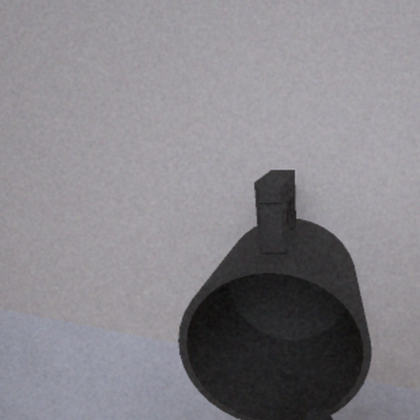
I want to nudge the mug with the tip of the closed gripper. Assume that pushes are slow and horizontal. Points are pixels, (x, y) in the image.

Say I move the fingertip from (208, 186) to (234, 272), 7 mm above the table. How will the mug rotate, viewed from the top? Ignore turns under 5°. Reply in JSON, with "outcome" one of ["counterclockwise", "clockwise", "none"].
{"outcome": "counterclockwise"}
